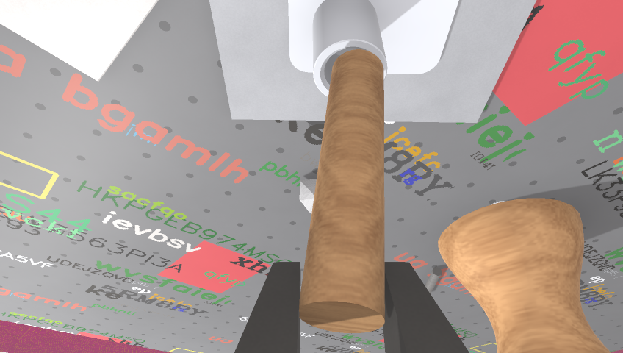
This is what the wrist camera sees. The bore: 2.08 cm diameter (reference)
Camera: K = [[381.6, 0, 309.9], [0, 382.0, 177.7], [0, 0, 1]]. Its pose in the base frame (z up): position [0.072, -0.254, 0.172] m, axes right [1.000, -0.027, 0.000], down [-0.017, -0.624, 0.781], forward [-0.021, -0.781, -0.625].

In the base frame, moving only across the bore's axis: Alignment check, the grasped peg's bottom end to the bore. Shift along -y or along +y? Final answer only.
-y
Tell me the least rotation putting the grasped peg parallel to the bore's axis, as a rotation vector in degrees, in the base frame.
[1, 7, 0]
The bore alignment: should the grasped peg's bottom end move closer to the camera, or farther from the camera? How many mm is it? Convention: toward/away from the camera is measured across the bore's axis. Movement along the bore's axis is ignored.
Farther, 3.4 mm
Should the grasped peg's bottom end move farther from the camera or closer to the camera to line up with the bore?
Farther
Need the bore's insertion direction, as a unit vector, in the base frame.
[0.00, 0.00, -1.00]
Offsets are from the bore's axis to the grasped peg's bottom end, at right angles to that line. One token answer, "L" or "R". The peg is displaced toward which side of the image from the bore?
R
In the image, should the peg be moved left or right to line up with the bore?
Left
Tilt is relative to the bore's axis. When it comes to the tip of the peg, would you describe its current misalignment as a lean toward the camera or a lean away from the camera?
Away
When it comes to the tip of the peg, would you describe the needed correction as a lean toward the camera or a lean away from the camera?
Toward
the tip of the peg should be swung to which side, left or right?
left
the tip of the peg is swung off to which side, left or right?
right
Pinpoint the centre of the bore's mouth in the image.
(350, 73)
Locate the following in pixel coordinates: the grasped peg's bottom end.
(357, 72)
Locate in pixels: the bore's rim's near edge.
(347, 50)
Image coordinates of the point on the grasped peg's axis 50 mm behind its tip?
(350, 170)
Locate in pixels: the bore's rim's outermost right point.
(376, 69)
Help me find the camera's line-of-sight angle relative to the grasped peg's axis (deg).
35°
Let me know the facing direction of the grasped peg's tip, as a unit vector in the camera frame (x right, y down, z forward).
[0.12, -0.77, 0.63]
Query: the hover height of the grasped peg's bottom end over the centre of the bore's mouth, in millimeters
4.7 mm
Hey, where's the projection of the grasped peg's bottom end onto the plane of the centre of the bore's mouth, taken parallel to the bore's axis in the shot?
(356, 65)
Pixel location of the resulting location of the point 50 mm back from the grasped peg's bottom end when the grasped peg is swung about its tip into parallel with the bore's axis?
(370, 172)
